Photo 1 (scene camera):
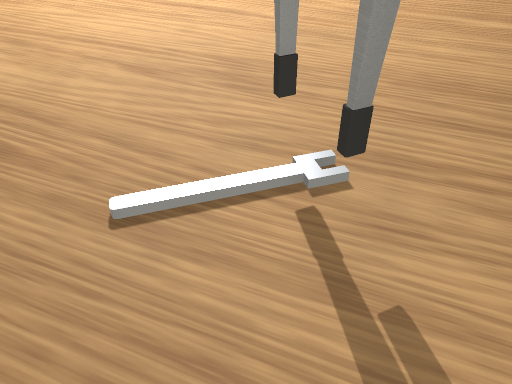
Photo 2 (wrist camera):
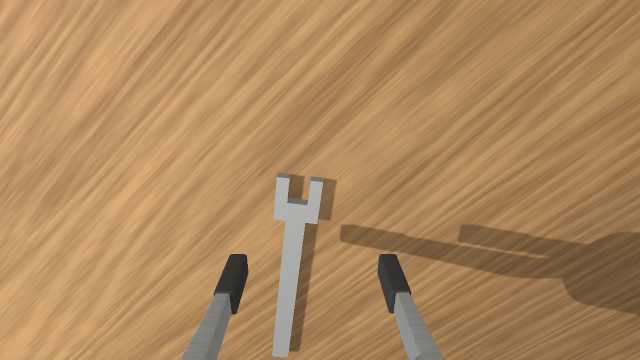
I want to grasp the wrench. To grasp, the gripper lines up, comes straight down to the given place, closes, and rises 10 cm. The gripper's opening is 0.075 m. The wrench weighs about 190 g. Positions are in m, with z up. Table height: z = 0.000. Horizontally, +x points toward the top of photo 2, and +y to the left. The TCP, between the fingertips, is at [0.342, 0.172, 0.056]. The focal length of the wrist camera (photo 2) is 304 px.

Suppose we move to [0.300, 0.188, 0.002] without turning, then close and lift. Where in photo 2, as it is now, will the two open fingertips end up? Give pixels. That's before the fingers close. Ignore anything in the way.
[245, 265] and [340, 264]

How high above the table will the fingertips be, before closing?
0.002 m

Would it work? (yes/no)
yes

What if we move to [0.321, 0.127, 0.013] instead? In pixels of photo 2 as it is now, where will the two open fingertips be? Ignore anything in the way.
[323, 249] and [424, 249]

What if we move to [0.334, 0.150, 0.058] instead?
[286, 278] and [414, 277]

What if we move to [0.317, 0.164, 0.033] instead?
[269, 271] and [379, 271]

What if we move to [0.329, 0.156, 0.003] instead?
[284, 233] and [383, 233]
